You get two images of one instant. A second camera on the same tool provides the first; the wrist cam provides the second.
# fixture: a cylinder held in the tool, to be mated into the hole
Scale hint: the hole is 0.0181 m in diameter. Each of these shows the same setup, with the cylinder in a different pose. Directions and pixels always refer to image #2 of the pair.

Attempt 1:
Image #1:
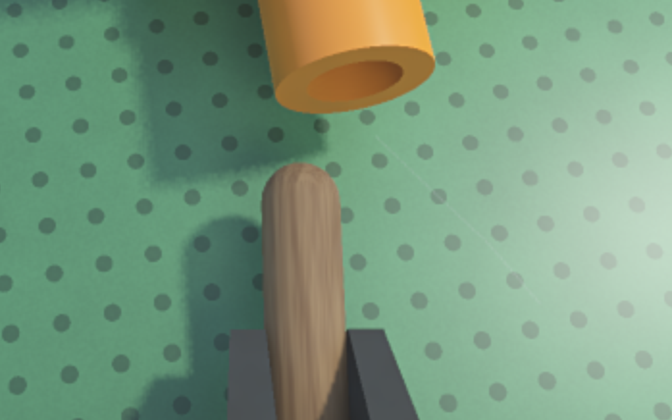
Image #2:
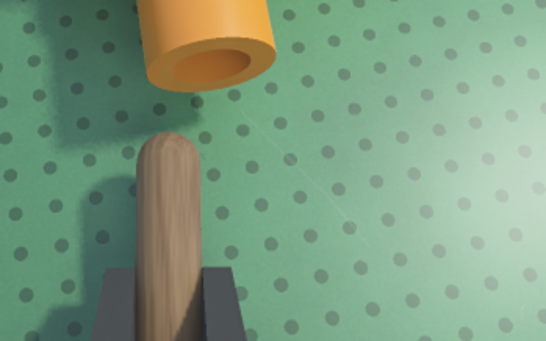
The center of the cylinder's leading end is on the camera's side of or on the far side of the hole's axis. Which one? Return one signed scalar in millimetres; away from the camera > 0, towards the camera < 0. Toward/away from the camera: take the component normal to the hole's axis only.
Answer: 8.4

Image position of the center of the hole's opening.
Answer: [211, 66]

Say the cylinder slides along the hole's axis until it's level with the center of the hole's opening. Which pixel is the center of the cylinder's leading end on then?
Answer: [161, 88]

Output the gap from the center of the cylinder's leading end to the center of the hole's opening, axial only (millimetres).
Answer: 11.4 mm

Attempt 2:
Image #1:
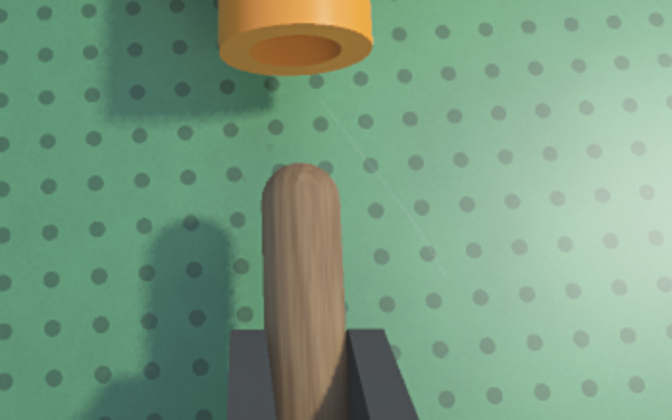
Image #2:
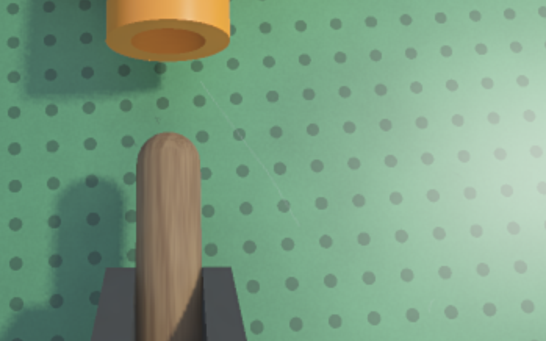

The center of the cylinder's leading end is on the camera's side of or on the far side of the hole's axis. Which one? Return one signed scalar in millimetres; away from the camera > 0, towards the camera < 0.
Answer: 0.0

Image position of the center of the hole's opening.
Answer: [168, 41]

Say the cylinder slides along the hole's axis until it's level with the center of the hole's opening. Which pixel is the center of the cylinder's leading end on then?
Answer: [168, 41]

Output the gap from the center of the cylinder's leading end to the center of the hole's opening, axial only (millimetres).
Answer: 22.6 mm

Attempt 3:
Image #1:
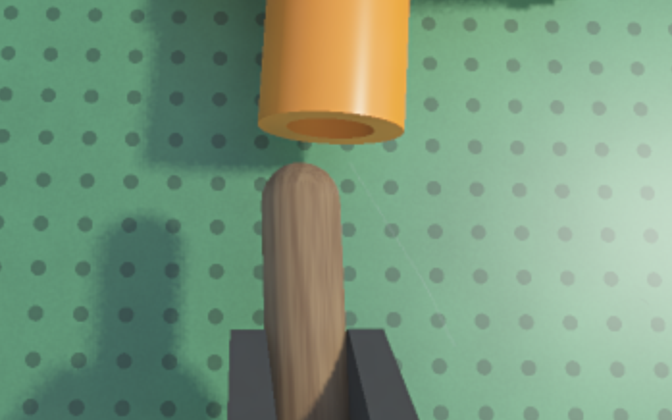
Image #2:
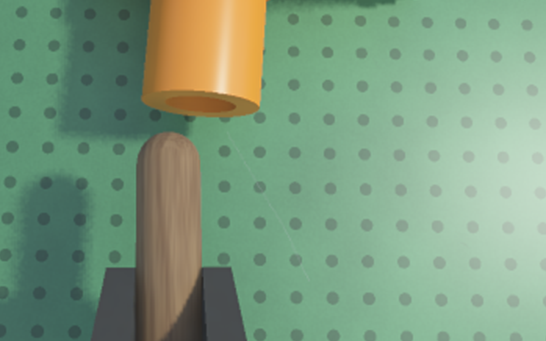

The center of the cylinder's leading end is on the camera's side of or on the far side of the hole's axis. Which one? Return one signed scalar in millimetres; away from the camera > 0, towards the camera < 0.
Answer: -13.2

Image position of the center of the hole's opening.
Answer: [200, 104]

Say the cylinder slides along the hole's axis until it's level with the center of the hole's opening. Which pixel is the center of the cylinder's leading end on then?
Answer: [172, 90]

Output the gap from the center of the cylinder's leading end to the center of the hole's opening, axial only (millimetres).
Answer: 10.4 mm

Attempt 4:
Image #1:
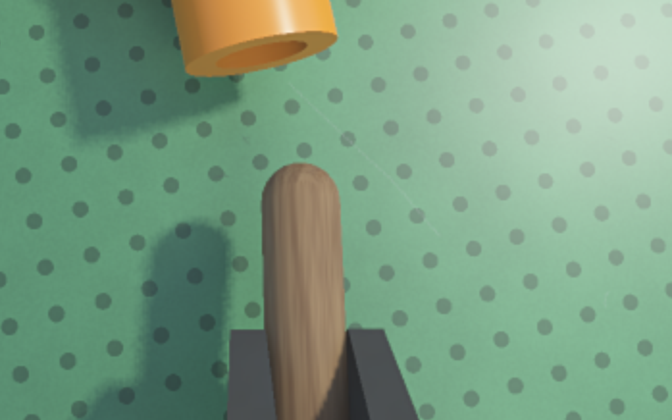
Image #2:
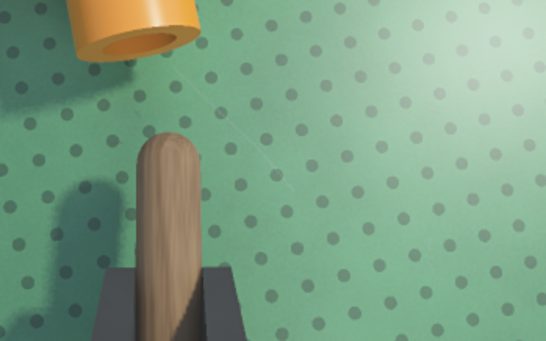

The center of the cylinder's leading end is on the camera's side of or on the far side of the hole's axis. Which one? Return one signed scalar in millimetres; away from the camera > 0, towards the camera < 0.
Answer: 0.1

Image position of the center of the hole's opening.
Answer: [139, 44]

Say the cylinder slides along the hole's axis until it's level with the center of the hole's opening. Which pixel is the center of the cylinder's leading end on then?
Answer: [150, 42]

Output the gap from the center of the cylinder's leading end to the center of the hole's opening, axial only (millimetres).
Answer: 22.0 mm

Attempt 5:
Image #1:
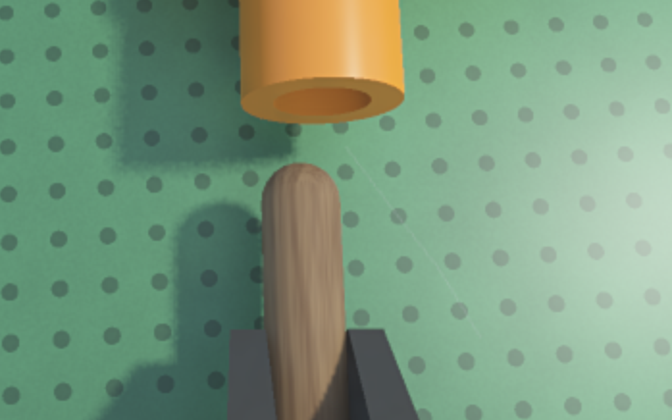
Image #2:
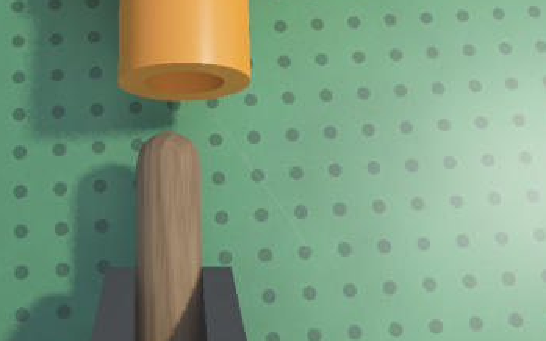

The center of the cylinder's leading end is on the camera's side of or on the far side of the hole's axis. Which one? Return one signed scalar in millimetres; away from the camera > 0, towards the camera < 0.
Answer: 8.2

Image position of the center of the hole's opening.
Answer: [184, 83]

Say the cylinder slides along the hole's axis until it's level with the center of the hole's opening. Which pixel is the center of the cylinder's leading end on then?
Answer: [168, 93]

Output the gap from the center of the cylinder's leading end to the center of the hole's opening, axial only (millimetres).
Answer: 9.7 mm
